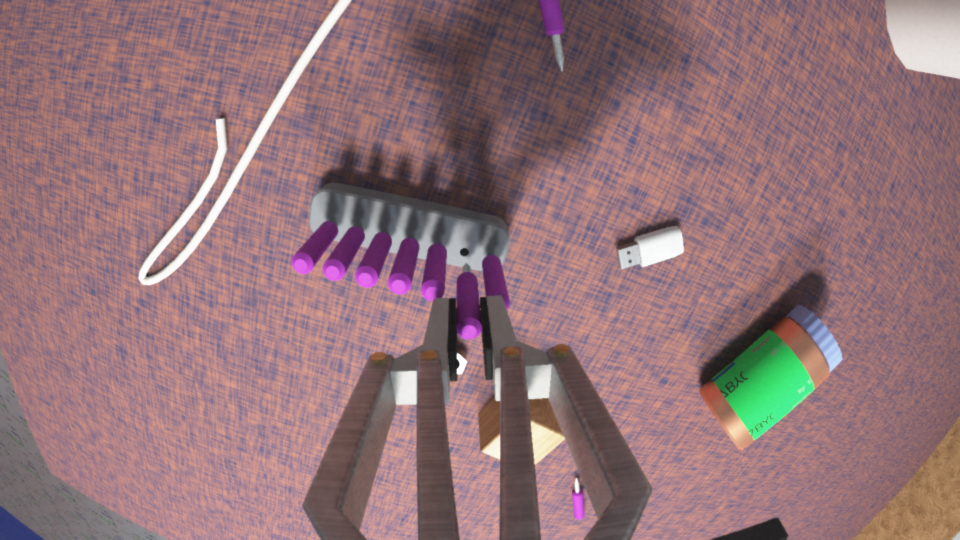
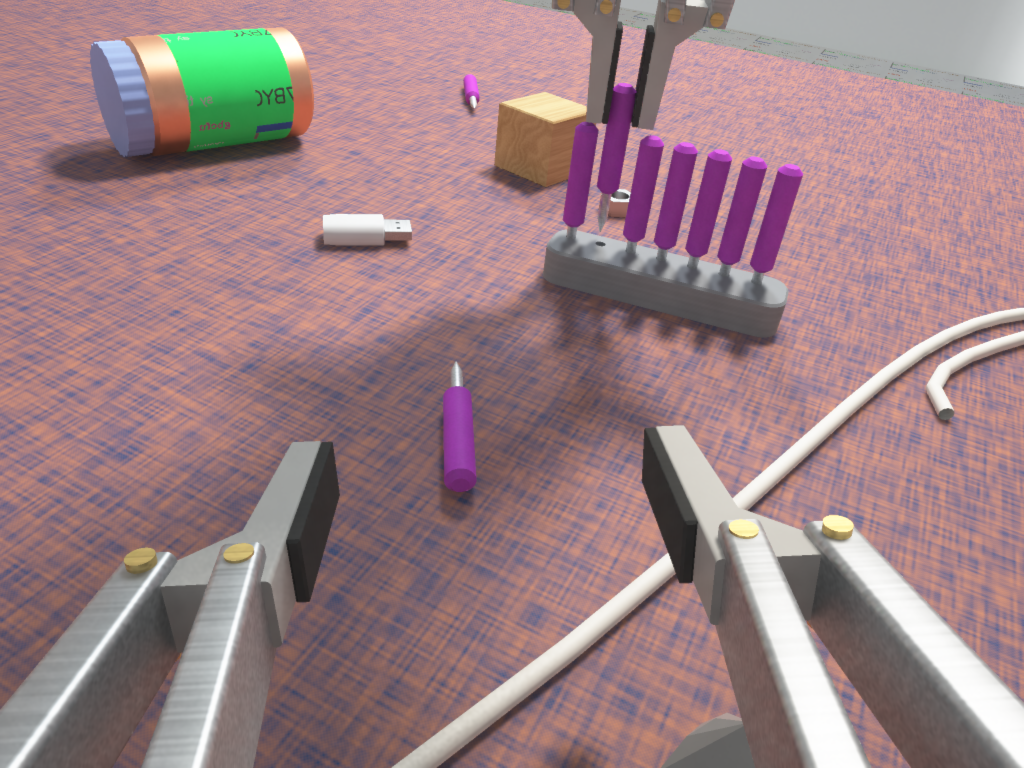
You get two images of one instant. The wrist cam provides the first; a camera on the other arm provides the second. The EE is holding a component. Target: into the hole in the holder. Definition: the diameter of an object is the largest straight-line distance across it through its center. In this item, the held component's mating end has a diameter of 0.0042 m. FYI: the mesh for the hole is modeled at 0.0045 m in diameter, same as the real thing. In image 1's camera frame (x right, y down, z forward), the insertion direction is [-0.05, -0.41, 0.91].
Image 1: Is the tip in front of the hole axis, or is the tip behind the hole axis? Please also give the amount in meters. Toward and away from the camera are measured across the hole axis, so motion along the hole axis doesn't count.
behind, 0.004 m

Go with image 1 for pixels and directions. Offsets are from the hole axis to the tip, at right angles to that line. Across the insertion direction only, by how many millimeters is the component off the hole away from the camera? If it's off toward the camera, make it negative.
+4 mm

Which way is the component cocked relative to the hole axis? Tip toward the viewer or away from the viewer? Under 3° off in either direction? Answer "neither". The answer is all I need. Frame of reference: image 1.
neither

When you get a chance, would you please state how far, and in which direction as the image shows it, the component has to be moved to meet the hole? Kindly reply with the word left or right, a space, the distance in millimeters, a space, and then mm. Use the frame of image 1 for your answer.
left 1 mm
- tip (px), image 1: [466, 263]
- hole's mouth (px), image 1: [464, 252]
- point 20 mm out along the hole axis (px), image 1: [464, 269]
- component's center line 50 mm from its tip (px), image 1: [468, 315]
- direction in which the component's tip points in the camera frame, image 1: [-0.05, -0.41, 0.91]
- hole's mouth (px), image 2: [600, 243]
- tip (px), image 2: [600, 231]
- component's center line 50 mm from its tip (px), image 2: [620, 113]
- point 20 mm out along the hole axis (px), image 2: [608, 199]
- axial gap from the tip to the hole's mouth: 0.004 m
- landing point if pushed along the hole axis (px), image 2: [598, 239]
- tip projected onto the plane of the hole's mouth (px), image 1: [466, 260]
